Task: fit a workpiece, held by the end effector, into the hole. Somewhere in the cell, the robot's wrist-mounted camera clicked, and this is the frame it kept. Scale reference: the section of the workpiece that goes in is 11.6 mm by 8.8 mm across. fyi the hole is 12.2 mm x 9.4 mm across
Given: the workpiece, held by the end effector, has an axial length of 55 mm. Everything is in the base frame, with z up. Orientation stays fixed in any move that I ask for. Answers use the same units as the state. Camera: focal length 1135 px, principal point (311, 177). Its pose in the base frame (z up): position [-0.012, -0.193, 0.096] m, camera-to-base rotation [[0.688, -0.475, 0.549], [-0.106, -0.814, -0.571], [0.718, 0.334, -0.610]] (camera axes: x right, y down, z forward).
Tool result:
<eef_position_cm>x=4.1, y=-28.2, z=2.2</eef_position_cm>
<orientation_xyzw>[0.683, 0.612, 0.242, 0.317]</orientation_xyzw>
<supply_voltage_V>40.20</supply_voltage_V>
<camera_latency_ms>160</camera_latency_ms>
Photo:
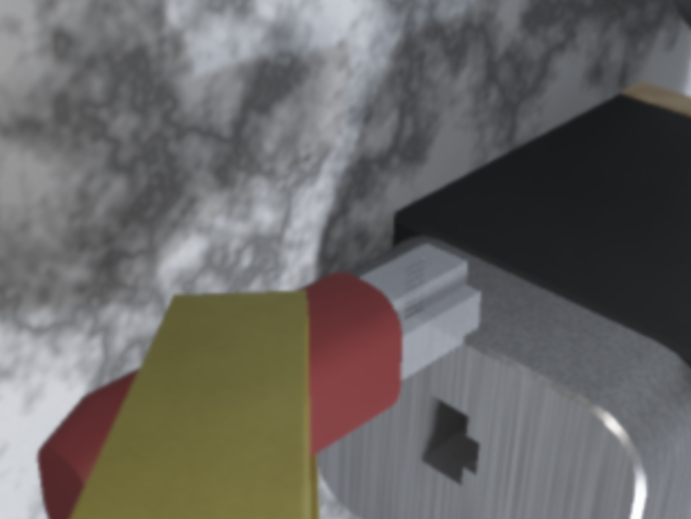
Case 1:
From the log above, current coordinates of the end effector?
x=4.1, y=-28.2, z=2.2

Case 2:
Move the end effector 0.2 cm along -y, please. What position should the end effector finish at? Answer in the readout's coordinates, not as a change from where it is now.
x=4.1, y=-28.4, z=2.2

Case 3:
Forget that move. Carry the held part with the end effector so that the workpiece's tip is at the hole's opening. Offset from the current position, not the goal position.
x=-0.1, y=-2.6, z=0.0
